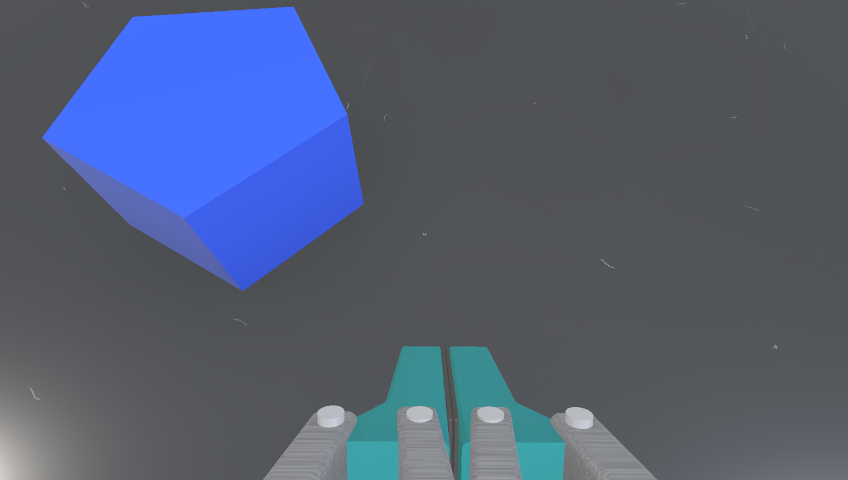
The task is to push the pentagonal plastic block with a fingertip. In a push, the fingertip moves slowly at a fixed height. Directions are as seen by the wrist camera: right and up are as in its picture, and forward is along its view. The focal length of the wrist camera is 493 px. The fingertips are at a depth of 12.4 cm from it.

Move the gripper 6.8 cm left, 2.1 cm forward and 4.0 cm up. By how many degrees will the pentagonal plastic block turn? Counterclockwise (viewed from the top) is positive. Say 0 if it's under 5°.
-25
